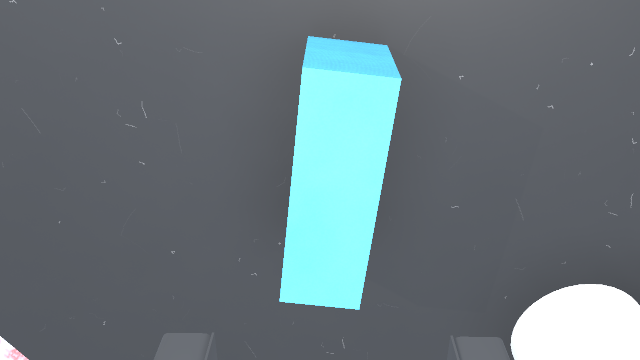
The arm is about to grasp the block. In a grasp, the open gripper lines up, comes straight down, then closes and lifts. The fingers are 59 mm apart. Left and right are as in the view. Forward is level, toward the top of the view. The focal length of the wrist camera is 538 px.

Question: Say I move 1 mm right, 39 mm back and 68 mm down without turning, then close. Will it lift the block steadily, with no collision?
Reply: No.
